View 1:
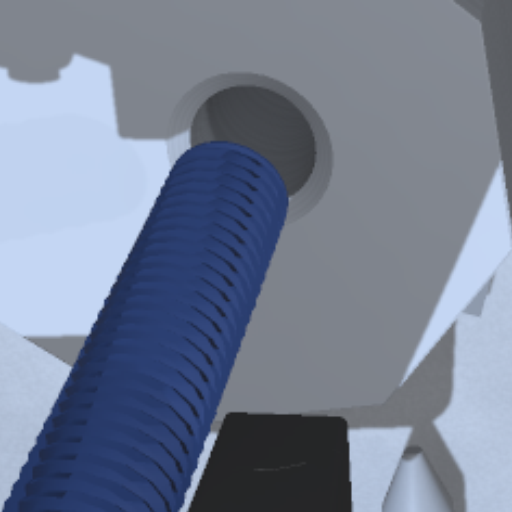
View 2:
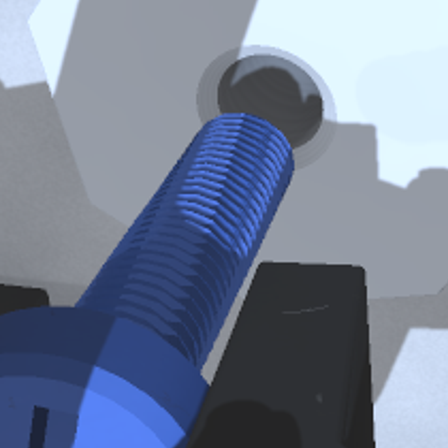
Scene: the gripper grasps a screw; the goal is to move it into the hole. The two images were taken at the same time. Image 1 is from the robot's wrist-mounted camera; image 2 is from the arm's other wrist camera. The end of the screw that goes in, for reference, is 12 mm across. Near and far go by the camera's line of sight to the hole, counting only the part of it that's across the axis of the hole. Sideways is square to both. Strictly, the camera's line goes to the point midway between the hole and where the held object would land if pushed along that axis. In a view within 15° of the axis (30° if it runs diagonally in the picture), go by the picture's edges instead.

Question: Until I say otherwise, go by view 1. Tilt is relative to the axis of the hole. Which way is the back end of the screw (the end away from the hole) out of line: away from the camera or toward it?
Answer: Away from the camera
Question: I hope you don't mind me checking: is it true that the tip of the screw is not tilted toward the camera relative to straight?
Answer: No
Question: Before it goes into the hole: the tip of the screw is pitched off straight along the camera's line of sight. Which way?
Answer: Toward the lens
